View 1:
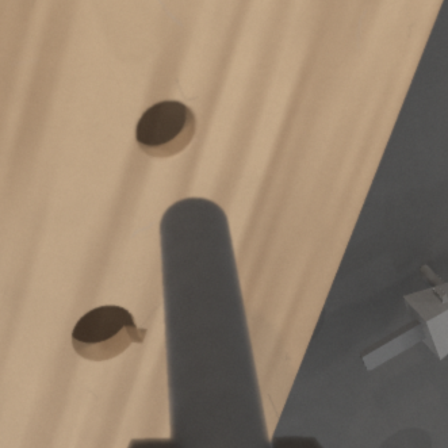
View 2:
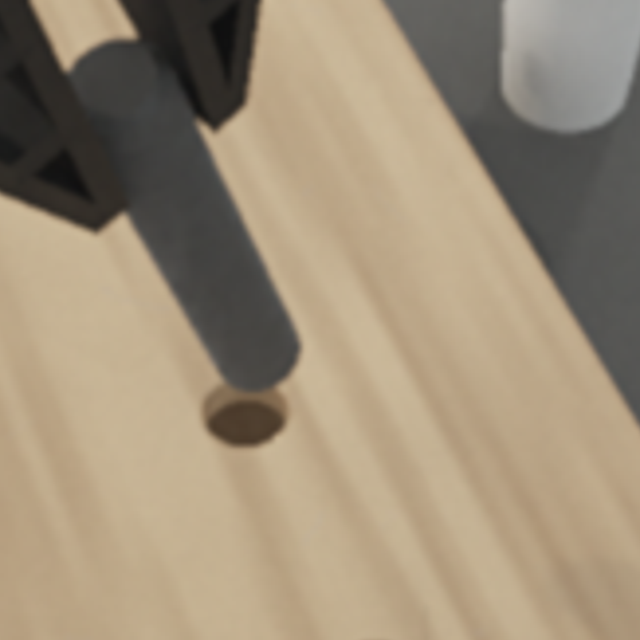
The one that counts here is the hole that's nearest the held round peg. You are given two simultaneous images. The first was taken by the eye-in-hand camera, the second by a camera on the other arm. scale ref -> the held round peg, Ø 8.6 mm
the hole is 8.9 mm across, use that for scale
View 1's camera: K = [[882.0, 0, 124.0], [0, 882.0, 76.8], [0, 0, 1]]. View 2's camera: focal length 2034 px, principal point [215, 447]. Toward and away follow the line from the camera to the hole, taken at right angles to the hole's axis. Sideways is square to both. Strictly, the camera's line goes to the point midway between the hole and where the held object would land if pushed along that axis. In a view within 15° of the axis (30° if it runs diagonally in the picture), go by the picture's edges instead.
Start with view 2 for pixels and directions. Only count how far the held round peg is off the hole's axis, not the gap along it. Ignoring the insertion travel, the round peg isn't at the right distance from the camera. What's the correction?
Move it farther from the camera.
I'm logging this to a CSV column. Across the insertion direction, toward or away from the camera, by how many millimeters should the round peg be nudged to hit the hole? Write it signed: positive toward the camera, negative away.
-5.1
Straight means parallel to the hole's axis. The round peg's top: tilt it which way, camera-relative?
Away from the camera.
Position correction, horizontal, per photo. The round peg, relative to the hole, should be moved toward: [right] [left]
Left
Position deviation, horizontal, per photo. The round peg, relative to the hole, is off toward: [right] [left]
Right
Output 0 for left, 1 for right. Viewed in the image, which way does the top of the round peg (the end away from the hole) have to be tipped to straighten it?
1
